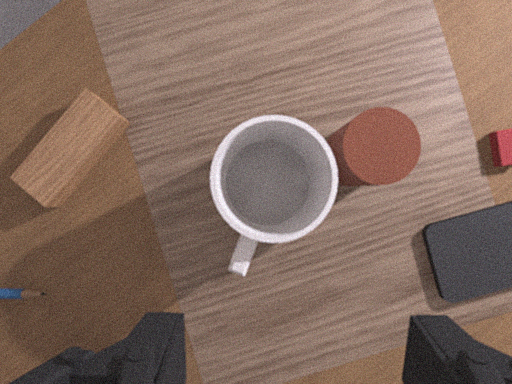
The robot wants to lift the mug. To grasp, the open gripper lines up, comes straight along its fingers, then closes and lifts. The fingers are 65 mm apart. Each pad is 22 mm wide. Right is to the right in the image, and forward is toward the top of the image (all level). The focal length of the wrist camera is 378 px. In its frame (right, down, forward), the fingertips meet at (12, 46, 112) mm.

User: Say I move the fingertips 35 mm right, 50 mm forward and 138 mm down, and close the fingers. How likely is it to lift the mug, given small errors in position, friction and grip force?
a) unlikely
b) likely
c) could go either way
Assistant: b

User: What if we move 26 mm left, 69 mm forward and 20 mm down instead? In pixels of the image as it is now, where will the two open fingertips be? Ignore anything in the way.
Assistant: (120, 122) and (307, 125)

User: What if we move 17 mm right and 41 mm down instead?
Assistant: (246, 304) and (406, 306)

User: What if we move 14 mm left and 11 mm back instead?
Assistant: (137, 382) and (356, 383)
